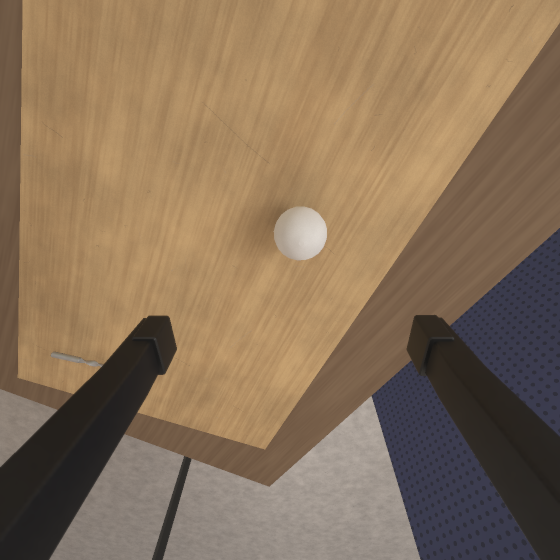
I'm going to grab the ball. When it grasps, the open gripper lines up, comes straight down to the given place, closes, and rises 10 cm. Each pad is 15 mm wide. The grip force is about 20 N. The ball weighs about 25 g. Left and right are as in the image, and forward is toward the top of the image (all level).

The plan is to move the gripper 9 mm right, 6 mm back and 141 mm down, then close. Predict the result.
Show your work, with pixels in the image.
Open fingertips: (243, 233) and (357, 231)
Their height above the table: 16 mm
Way in: clear.
The fingers overlap it by 27 mm from their tips.
Width at the pads: 42 mm
Once gripped, the pads press on it head-on.
Weight: about 25 g
Center of mass: (300, 233), 1 mm horizontally from the middle of where it's gripped
The pads can hold that.
Answer: It's held firmly, and lifts cleanly.
